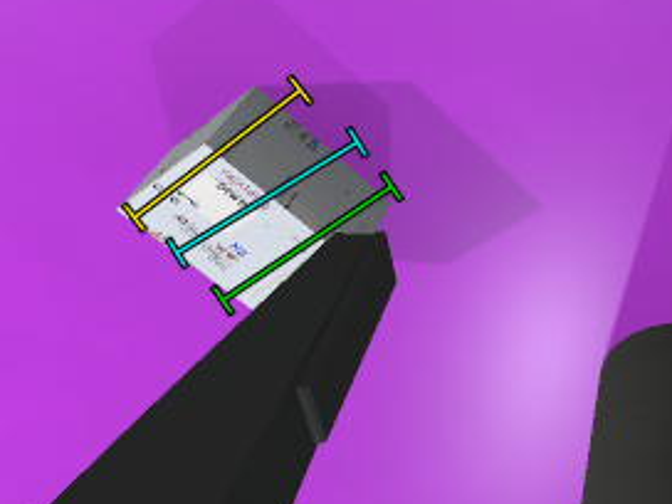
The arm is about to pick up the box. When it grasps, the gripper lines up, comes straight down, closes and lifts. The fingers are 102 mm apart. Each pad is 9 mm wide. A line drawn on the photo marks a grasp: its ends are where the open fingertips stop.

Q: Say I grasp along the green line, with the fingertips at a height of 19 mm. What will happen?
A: It's held firmly, and lifts cleanly.
